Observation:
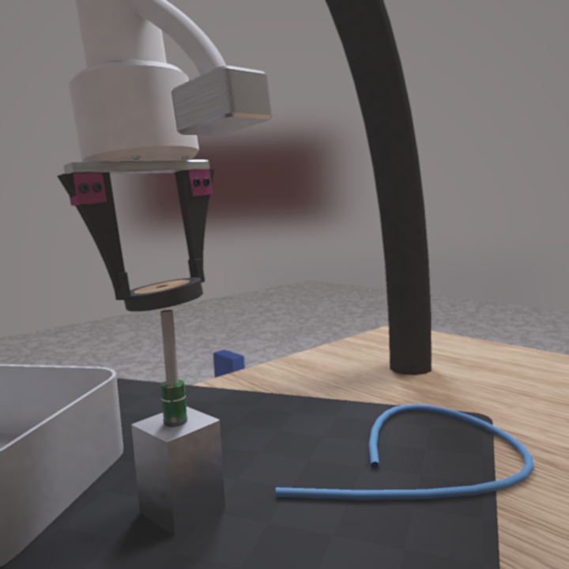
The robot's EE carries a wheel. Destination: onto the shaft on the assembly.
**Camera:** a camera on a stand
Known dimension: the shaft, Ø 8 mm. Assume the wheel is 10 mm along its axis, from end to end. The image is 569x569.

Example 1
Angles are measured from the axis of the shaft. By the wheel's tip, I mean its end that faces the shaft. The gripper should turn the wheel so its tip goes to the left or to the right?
So the tip goes to the left.
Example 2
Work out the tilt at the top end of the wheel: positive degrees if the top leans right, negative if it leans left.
-7°
